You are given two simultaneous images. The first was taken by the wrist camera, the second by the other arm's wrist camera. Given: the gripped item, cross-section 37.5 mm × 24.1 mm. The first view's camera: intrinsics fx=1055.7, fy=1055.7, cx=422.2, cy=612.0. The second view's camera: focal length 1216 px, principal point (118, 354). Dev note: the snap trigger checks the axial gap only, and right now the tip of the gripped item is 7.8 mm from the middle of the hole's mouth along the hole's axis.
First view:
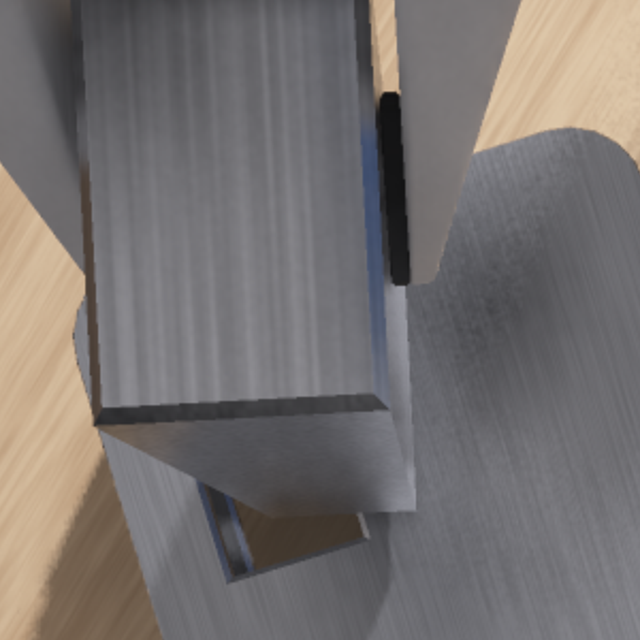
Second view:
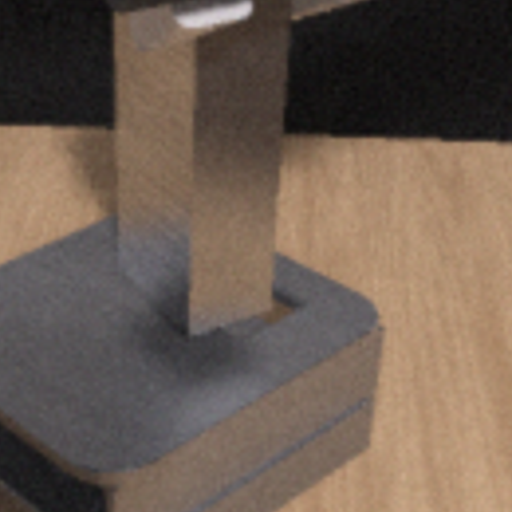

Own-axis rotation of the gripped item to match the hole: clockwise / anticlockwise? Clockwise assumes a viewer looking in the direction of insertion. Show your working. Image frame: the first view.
Across its leading end, its midline runs from (274, 406) to (403, 399)
Matched to the hole, that would run from (277, 421) to (401, 383)
So it's rolled about 14° clockwise
=> Anticlockwise

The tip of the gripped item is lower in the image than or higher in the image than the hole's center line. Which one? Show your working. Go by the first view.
Leading end at (339, 402), hole at (265, 453)
Gap along the axis ≈ 7.8 mm
Pushed straight in, it lands at (343, 411)
Its miss has a component of 41.9 px toward the top of the picture
Scale that way ≈ 5.73 px/mm
Offset = 41.9 / 5.73 = 7.3 mm
=> Higher

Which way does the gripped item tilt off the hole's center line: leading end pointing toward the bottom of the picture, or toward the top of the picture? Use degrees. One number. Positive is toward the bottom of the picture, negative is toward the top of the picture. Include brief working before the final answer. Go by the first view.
Leading end at (339, 402)
50 mm back along its center line: (298, 322)
If it were straight, that would be at (298, 322)
The difference has a component of 0.0 px toward the top of the picture
At about 8.36 px/mm, that's 0.0 / 8.36 = 0.0 mm
Its tail end leans asin(0.0 / 50) = 0° that way
=> 0

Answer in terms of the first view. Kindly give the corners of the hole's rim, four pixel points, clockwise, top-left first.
(167, 370), (300, 329), (363, 536), (230, 577)

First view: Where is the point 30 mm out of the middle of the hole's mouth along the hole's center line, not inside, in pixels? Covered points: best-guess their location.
(231, 424)

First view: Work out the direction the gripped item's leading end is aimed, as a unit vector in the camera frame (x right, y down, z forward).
[0.02, -0.01, 1.00]

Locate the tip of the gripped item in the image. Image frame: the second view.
(192, 292)

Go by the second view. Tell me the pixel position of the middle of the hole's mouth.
(223, 292)

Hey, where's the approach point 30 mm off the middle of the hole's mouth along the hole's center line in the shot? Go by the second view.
(227, 194)

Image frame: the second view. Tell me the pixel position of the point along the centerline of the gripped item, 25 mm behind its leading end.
(194, 208)

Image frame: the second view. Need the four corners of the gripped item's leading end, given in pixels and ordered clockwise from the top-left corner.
(124, 272), (194, 252), (263, 313), (190, 336)

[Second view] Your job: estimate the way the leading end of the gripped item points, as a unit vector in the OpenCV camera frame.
[0.02, 0.82, 0.58]

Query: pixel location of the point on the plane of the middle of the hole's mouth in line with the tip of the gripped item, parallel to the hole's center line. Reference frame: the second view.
(192, 317)

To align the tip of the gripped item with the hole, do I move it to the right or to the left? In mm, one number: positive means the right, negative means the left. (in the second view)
8.4

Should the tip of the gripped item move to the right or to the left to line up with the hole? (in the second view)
Right
